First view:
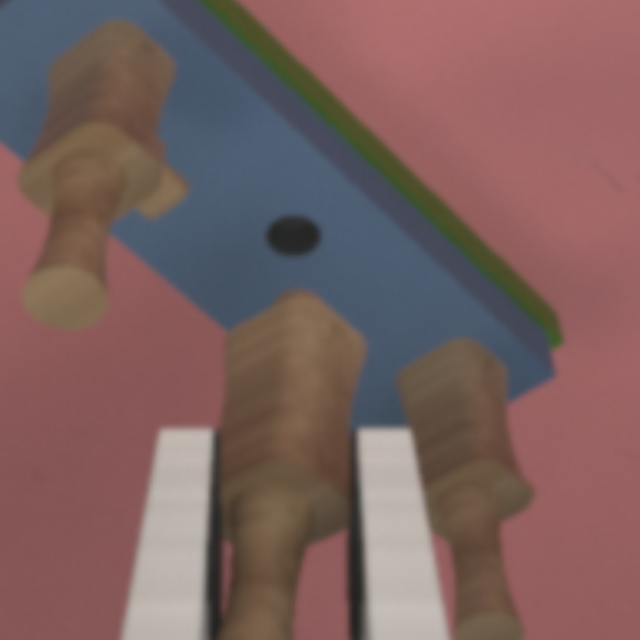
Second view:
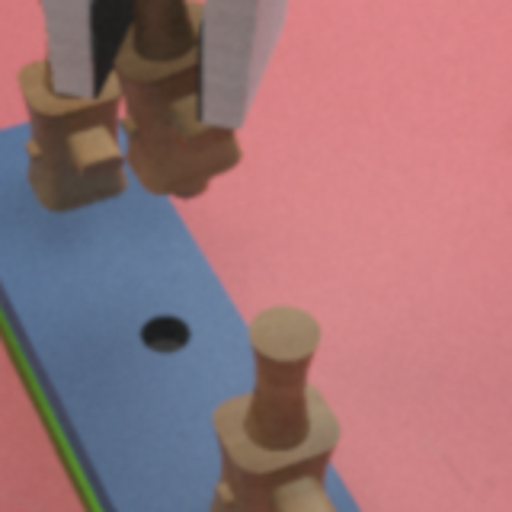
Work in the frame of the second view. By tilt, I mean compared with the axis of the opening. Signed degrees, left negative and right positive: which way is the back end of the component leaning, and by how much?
-7.0°

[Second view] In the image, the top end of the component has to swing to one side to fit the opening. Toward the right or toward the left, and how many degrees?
Toward the right, 7.0°

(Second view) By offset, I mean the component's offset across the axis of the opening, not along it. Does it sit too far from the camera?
Yes.

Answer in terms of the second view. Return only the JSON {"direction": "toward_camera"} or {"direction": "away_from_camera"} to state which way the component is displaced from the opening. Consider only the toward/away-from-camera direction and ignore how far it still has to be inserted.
{"direction": "away_from_camera"}

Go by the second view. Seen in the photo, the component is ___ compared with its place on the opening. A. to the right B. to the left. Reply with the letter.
A
